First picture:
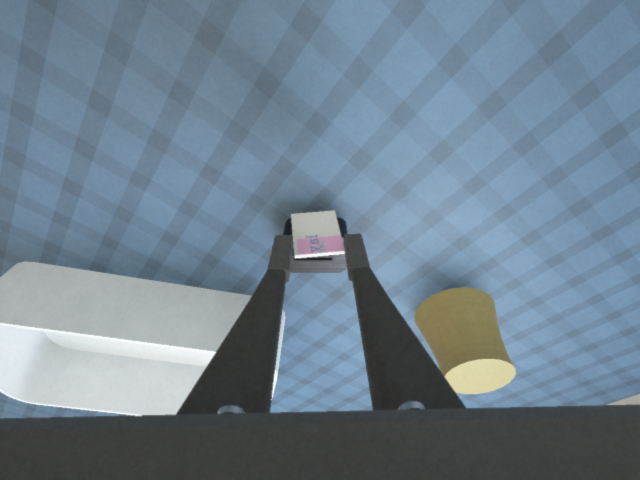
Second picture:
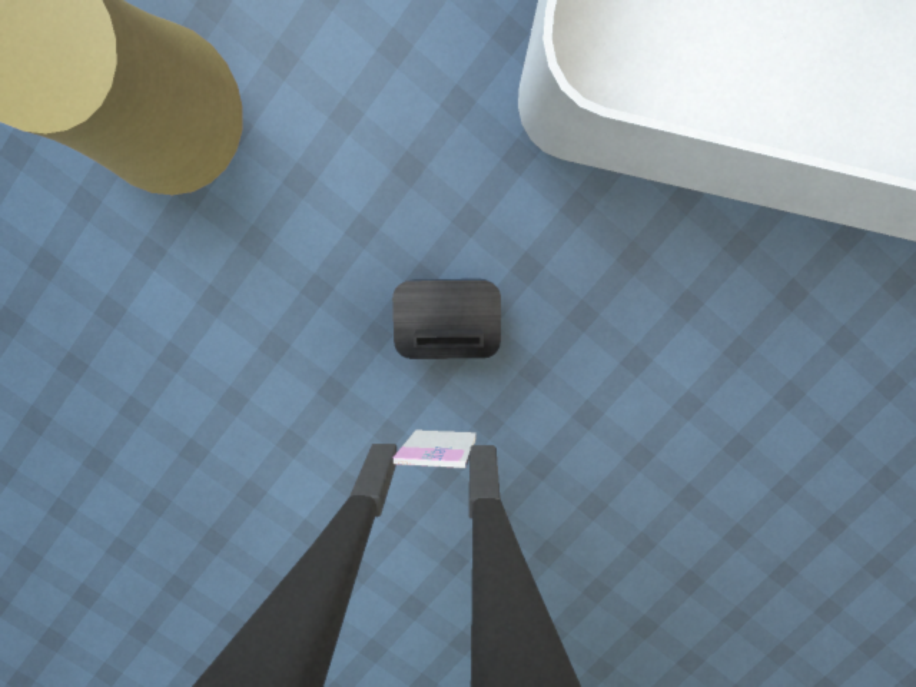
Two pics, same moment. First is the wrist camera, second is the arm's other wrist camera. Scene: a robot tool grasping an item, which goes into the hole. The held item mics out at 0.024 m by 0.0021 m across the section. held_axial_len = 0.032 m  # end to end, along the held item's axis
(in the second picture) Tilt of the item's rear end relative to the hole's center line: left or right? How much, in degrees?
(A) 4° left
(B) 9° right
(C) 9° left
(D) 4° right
C

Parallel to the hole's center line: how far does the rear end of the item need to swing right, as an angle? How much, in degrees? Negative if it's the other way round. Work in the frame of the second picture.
9

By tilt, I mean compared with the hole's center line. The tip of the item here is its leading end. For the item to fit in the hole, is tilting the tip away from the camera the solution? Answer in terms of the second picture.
No

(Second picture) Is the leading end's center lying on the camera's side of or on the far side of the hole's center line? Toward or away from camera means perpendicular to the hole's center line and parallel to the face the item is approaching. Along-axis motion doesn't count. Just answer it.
Far side

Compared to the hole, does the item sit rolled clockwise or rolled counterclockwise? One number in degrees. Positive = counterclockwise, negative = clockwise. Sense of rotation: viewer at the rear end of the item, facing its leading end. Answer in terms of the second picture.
0

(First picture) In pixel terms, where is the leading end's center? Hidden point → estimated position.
(312, 213)

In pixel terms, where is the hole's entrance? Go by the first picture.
(312, 259)

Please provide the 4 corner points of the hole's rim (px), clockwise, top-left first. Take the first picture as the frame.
(293, 257), (332, 257), (332, 260), (293, 260)

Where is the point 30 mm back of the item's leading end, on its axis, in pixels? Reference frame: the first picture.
(319, 251)

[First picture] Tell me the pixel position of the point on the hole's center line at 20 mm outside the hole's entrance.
(311, 281)

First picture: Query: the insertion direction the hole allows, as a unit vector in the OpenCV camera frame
[0.03, -0.61, 0.79]

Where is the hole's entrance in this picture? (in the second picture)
(448, 340)

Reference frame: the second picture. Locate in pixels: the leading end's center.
(445, 433)

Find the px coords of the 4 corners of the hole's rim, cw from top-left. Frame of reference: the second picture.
(416, 337), (480, 337), (480, 344), (416, 344)

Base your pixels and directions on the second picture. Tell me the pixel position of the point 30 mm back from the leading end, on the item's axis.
(430, 460)

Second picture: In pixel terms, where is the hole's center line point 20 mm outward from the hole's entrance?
(447, 350)

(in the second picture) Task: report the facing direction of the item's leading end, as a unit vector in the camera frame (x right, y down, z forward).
[0.14, -0.09, 0.99]

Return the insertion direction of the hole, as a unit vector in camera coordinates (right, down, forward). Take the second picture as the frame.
[0.00, -0.18, 0.98]

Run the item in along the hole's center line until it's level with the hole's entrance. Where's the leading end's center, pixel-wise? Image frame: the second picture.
(446, 430)

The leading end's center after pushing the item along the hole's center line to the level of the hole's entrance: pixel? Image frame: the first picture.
(313, 209)
